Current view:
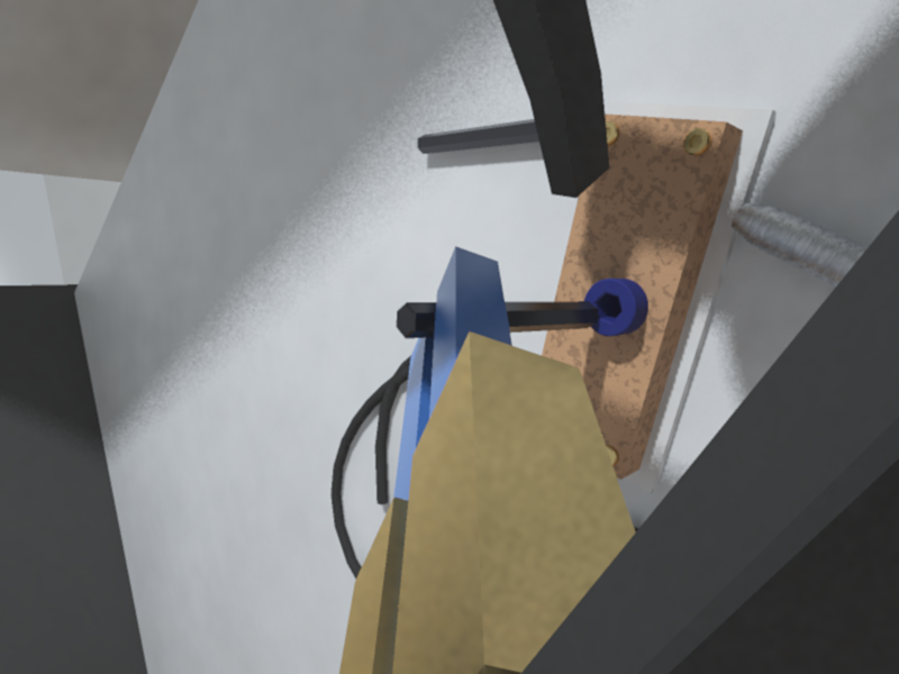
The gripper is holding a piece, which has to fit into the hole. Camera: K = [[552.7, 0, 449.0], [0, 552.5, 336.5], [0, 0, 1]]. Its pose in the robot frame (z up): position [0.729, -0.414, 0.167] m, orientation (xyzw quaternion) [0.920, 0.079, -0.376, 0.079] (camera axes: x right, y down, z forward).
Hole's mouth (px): [607, 307]
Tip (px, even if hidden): [588, 314]
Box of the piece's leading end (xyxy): [580, 303, 597, 325]
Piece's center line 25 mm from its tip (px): [531, 316]
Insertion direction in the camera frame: [0.70, -0.09, 0.70]
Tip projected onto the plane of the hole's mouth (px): [589, 314]
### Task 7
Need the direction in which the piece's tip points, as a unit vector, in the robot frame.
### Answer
[0.10, -0.02, -1.00]
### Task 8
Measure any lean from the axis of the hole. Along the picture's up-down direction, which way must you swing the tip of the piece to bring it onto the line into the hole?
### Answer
Upward
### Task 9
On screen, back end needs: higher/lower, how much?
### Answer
Lower, 2.6°
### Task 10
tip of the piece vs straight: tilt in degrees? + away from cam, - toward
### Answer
-5.1°
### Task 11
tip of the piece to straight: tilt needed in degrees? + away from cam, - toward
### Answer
+5.1°
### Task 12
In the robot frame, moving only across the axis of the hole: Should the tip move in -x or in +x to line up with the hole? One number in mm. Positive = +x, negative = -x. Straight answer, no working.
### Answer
+5.4
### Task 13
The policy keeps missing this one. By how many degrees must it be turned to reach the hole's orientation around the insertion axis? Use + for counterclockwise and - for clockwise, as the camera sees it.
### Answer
17.5°
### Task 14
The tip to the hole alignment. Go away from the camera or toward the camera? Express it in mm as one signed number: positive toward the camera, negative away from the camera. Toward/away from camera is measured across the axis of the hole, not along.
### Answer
+6.0
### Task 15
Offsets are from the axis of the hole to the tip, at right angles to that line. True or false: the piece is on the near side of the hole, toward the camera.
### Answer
False
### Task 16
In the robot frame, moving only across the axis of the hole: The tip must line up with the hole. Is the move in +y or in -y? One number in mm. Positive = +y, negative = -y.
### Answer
+3.0
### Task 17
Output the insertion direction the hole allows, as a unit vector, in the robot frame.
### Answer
[0.00, 0.00, -1.00]
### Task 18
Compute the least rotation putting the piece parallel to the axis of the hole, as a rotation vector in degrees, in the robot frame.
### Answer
[1, 6, 0]
